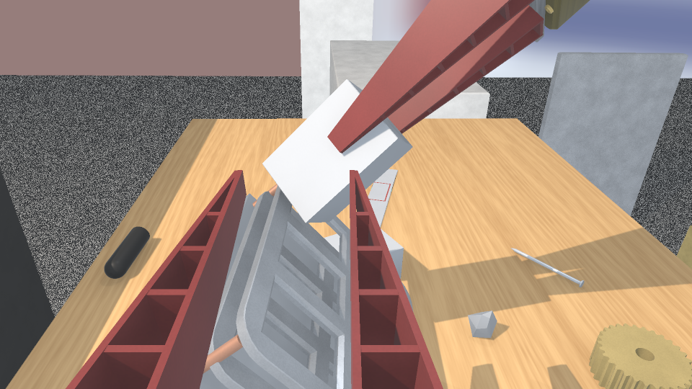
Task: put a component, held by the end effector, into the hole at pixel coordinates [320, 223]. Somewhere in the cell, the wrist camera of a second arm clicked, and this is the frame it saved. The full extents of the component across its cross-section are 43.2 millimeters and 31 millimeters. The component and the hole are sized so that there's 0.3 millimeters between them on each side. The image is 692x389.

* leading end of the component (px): (296, 194)
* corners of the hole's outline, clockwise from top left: (298, 186), (344, 232), (344, 261), (292, 212)
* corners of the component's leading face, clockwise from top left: (261, 163), (288, 169), (328, 222), (305, 223)
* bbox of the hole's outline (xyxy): [292, 186, 344, 261]
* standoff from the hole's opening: 2.9 mm
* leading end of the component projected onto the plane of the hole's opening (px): (292, 196)
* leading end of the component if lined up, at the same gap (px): (324, 220)

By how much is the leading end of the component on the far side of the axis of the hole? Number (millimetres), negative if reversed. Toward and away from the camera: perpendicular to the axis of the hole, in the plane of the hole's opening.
-8.9

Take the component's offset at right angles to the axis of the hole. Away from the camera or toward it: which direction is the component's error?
Toward the camera.

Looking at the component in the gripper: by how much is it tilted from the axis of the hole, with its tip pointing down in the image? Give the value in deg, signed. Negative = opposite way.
+5

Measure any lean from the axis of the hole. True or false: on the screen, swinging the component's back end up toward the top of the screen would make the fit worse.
True

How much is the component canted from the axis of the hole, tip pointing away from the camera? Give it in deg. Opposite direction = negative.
-4

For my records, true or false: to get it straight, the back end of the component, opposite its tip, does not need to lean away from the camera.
True

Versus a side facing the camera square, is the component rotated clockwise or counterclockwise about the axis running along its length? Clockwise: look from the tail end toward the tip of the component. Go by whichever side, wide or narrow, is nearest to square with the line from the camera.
clockwise

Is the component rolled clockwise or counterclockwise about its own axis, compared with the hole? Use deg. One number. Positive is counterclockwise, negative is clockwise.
-37

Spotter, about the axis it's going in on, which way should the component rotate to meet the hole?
Counterclockwise
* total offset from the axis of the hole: 24.3 mm
